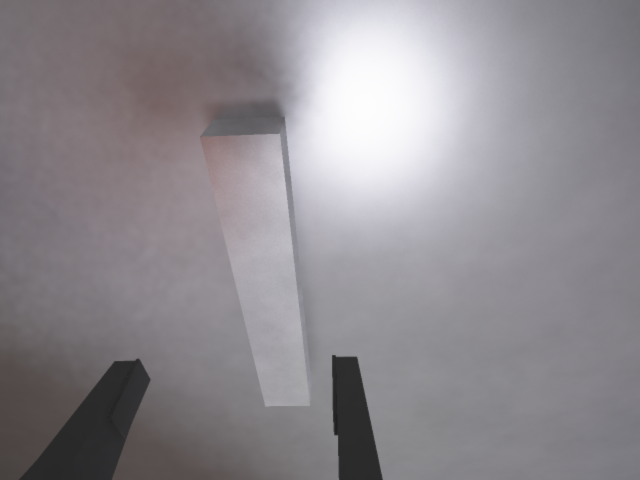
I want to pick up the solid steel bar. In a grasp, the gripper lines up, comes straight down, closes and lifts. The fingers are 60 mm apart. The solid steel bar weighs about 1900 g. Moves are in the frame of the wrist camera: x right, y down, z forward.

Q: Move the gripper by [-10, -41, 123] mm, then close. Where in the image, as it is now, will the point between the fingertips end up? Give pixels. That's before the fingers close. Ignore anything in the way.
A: [265, 239]

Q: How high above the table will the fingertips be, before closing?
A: 6 mm

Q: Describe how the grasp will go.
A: It swings in the fingers, since they grip too far from its center of mass.

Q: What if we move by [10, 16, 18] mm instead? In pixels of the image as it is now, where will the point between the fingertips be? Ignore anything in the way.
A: [276, 394]

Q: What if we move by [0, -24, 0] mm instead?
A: [238, 290]

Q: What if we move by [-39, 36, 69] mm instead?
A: [191, 390]

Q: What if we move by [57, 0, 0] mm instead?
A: [415, 367]

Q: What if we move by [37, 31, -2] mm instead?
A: [356, 470]

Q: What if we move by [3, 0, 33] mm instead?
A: [262, 338]

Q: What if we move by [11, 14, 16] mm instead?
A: [279, 391]
